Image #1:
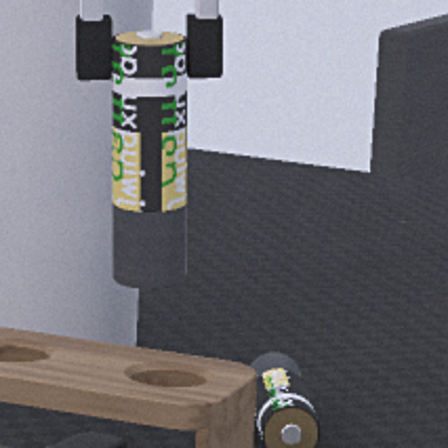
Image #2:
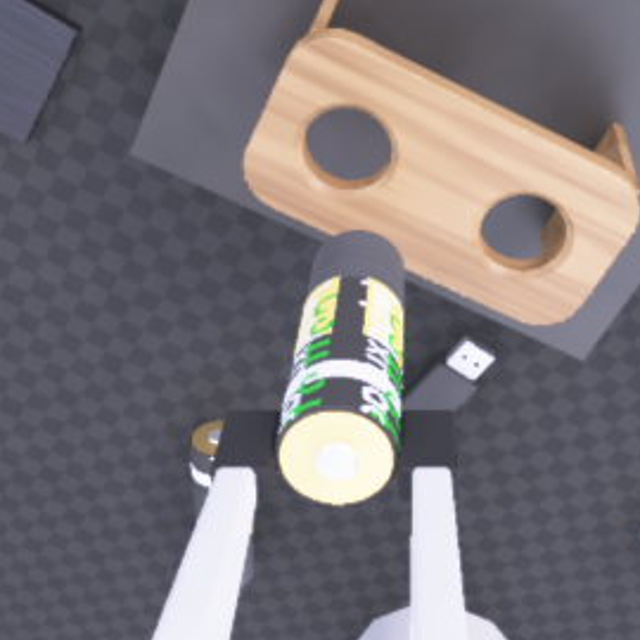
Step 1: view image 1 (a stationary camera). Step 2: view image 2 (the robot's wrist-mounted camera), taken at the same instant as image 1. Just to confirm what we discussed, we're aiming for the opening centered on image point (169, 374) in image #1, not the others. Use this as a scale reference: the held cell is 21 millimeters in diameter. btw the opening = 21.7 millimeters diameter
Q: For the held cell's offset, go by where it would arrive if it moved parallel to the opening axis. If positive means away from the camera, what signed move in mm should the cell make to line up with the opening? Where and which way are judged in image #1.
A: -18.4 mm
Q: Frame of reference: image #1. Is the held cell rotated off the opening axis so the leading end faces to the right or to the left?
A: right
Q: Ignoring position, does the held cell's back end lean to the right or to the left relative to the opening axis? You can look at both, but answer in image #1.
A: left
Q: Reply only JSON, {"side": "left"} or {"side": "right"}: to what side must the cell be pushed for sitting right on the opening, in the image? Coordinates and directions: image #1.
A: {"side": "right"}
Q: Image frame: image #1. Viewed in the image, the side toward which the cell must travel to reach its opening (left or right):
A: Right
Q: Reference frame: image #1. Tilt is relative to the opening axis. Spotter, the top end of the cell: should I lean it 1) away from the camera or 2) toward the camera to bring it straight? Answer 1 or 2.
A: 1
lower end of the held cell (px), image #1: (149, 278)
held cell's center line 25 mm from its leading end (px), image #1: (149, 194)
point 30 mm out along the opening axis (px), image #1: (174, 269)
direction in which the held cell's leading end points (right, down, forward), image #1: [-0.01, 0.96, 0.27]
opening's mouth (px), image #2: (346, 152)
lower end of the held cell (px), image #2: (359, 271)
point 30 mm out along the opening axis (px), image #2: (329, 211)
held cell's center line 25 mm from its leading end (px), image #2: (352, 325)
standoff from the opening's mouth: 22.8 mm
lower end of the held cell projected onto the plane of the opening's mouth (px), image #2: (368, 223)
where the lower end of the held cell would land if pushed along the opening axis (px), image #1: (145, 355)
